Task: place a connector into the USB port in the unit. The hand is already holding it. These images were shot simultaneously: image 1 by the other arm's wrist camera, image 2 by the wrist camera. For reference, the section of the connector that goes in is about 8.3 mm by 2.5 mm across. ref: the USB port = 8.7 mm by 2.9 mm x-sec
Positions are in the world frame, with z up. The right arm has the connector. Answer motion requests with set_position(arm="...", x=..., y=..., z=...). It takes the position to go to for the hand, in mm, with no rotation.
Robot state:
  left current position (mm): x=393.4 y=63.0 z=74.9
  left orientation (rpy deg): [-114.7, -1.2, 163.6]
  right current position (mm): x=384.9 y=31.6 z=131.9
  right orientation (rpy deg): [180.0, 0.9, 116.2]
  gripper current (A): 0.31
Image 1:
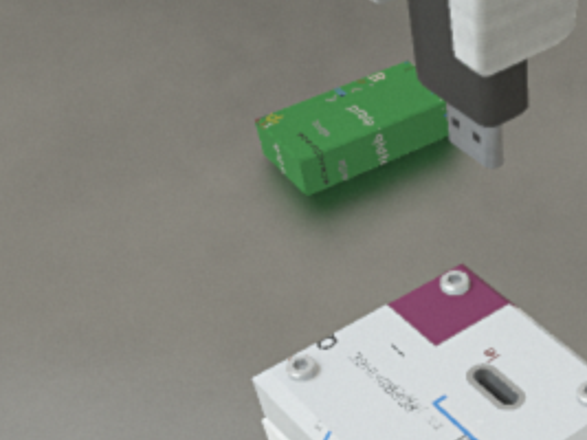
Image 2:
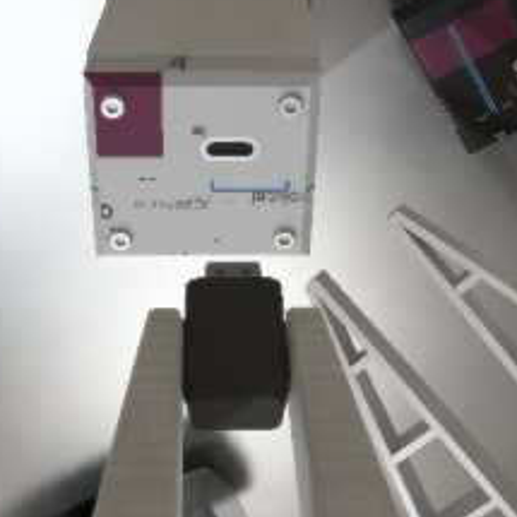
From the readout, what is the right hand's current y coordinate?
31.6 mm

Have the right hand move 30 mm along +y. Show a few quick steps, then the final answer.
Now at x=384.9 y=31.6 z=131.9
Move by x=0.0 y=30.0 z=0.0
x: 384.9 + 0.0 = 384.9
y: 31.6 + 30.0 = 61.6
z: 131.9 + 0.0 = 131.9
Final answer: set_position(arm="right", x=384.9, y=61.6, z=131.9)

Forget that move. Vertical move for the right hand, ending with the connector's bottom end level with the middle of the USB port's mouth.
set_position(arm="right", x=384.9, y=31.6, z=93.5)
